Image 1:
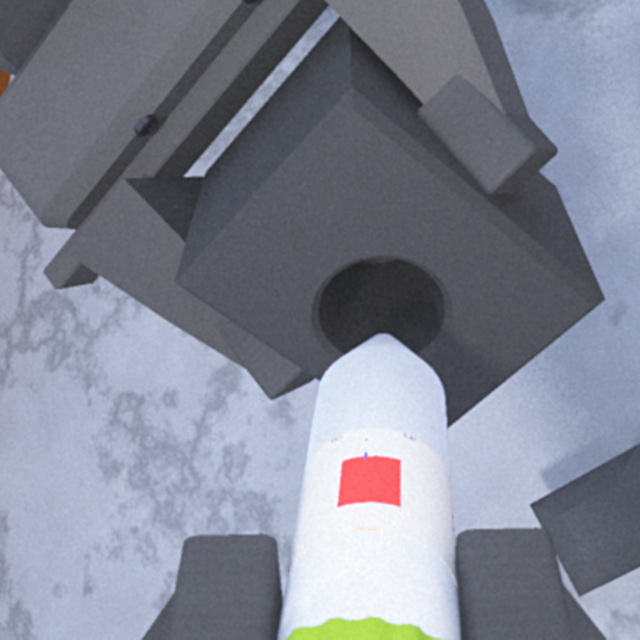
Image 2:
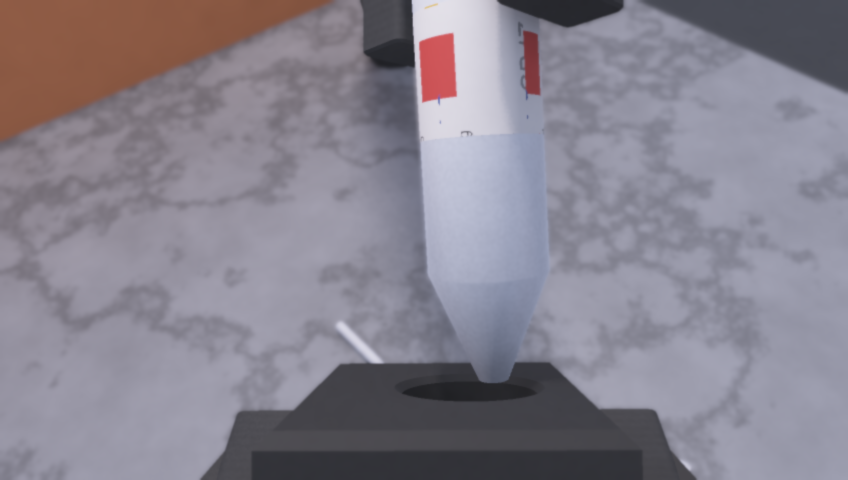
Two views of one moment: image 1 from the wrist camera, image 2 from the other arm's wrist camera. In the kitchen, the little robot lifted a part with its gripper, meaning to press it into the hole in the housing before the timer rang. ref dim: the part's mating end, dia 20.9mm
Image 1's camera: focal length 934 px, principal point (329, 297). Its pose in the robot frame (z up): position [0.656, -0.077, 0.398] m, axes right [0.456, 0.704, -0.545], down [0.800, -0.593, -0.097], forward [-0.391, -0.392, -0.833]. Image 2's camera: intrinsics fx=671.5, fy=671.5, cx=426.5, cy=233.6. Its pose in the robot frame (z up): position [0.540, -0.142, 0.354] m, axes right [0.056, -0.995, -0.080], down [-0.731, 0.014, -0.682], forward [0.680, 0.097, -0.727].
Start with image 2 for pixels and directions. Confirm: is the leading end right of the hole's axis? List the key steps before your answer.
Leading end at (493, 378), hole at (469, 386)
Gap along the axis ≈ 0.5 mm
Pushed straight in, it lands at (493, 381)
Its miss has a component of 24.5 px right
Scale that way ≈ 5.85 px/mm
Offset = 24.5 / 5.85 = 4.2 mm
Final answer: yes
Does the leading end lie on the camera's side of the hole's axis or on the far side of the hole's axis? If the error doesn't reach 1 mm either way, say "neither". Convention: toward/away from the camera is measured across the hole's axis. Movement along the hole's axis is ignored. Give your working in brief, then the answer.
Image 2: leading end at (493, 378), hole at (469, 386)
Image 1: leading end at (383, 346), hole at (381, 316)
Let g be the gap along the axis, d the offset away from image 2's camera, and s the offset to the right in image 2
s ≈ 4.2 mm
In image 2 it looks 1.3 mm out along the axis: 0.98 g + 0.18 d = 1.3
In image 1 it looks -0.1 mm across the axis (right is positive): 0.66 d - 0.75 s = -0.1
Solving: g = 0.5 mm, d = 4.6 mm
Final answer: far side
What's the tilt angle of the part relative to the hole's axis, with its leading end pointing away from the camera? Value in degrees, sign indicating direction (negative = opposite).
7
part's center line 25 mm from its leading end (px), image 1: (379, 424)
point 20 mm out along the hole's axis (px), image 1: (386, 386)
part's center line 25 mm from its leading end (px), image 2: (486, 236)
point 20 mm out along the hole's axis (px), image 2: (467, 267)
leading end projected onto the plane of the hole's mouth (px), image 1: (383, 344)
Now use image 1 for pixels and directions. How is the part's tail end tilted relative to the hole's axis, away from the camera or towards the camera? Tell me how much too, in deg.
7° towards
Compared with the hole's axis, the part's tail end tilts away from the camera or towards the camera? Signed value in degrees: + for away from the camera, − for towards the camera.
-7
